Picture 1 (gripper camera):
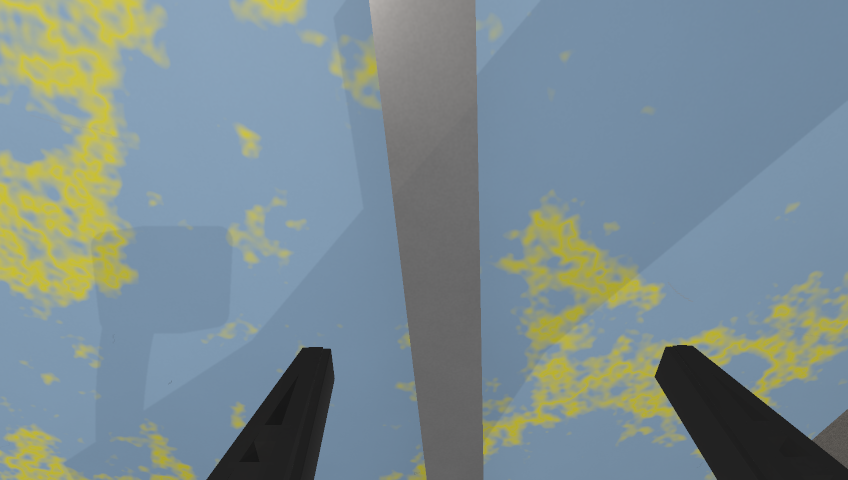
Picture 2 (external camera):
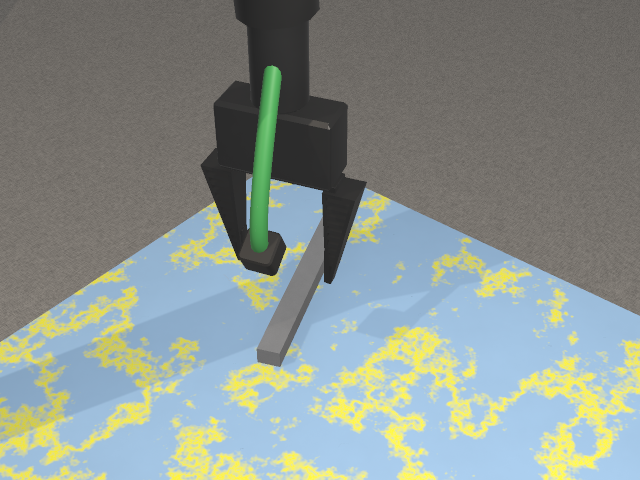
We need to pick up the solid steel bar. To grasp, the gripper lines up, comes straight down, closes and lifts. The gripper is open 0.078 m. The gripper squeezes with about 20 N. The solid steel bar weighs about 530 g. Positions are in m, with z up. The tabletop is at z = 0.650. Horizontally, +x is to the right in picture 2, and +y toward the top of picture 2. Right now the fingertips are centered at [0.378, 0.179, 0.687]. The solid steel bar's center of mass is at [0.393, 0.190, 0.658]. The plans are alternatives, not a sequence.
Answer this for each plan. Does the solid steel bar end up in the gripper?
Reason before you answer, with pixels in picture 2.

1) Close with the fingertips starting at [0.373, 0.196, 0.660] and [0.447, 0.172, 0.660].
Open fingertips: [282, 279] and [362, 296]
Their height above the table: 0.010 m
Way in: clear.
The fingers overlap it by 0.007 m from their tips.
Width at the pads: 0.020 m
Once gripped, the pads press on it head-on.
Weight: about 530 g
Center of mass: [303, 284], 0.000 m horizontally from the middle of where it's gripped
The pads can hold that.
Answer: Yes

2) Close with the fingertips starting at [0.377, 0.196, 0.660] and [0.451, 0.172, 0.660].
Open fingertips: [286, 279] and [366, 296]
Their height above the table: 0.010 m
Way in: clear.
The fingers overlap it by 0.007 m from their tips.
Width at the pads: 0.020 m
Once gripped, the pads press on it head-on.
Weight: about 530 g
Center of mass: [303, 284], 0.001 m horizontally from the middle of where it's gripped
The pads can hold that.
Answer: Yes
